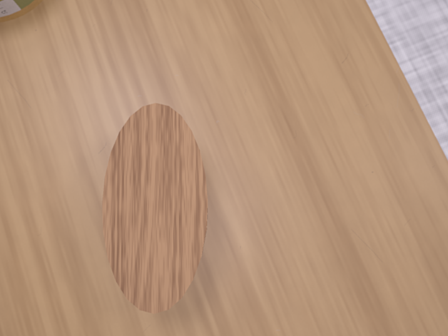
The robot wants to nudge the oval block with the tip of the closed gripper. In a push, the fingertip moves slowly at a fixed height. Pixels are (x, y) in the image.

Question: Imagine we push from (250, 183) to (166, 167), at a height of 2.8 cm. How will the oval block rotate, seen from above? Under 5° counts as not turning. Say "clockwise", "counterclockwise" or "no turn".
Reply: counterclockwise
